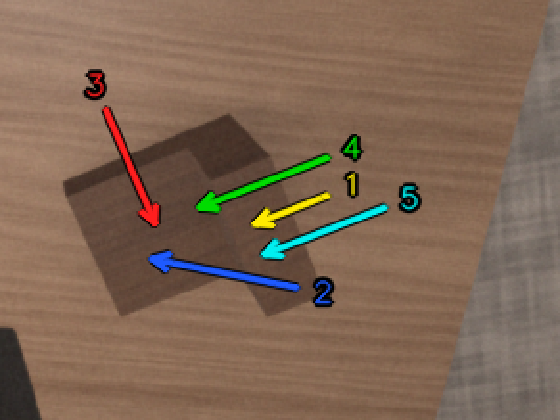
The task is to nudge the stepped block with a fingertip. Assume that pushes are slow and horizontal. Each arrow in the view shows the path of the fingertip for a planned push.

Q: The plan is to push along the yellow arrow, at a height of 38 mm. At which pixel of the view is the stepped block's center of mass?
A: [203, 216]

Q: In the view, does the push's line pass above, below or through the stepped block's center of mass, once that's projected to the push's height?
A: Through it

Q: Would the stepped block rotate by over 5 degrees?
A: No.
